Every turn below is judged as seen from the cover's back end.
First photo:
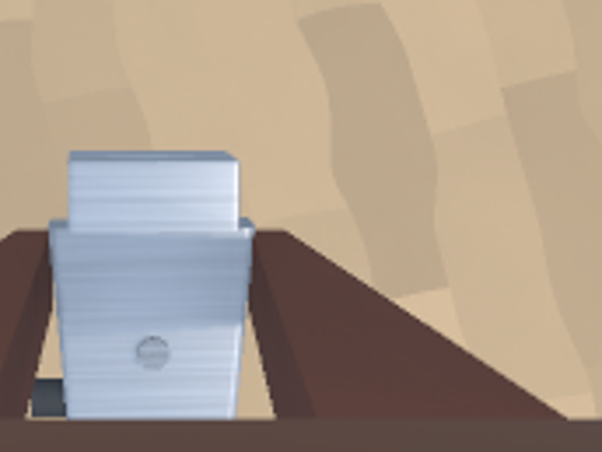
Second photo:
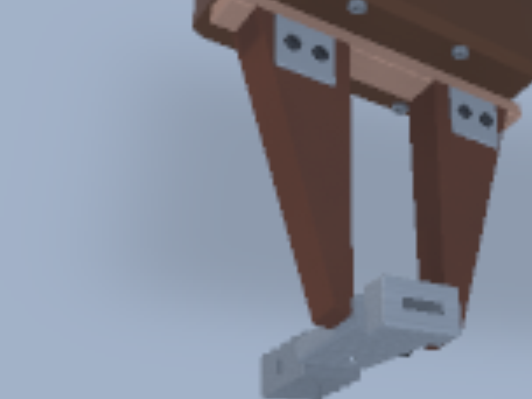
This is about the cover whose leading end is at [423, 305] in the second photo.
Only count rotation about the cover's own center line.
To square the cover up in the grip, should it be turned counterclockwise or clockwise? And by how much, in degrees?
4° counterclockwise
